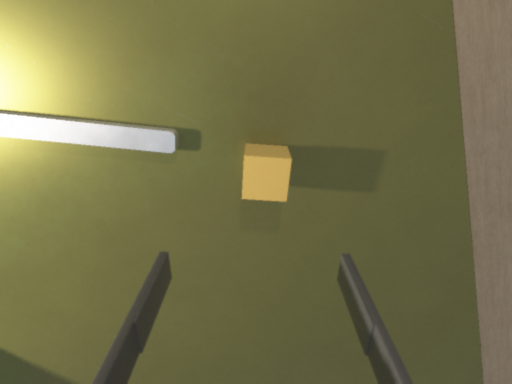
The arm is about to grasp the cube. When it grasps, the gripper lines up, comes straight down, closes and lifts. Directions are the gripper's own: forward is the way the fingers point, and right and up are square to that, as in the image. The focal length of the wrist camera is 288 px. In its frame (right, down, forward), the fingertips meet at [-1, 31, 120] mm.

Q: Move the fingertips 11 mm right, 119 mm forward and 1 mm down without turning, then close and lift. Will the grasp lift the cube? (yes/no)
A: yes
